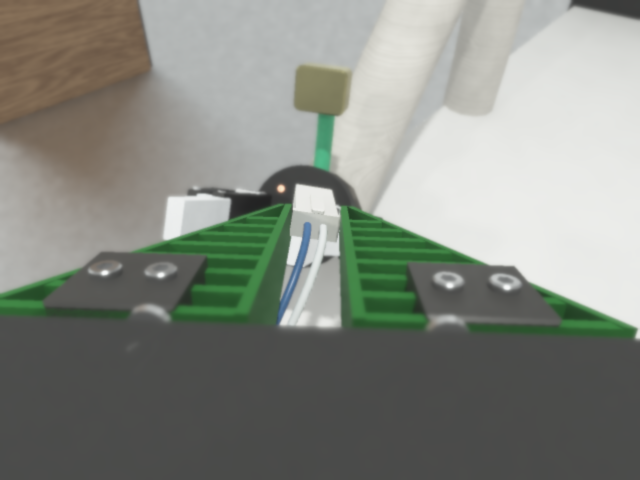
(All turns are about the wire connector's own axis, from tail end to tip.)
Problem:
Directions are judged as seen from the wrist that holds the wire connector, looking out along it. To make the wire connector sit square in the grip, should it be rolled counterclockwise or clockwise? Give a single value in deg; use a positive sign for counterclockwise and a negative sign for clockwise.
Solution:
9
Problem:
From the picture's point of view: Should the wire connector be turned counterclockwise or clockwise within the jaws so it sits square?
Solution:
counterclockwise
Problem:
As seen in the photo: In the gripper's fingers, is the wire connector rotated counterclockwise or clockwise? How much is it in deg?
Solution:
clockwise, 9°
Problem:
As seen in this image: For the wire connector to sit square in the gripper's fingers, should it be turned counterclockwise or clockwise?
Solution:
counterclockwise
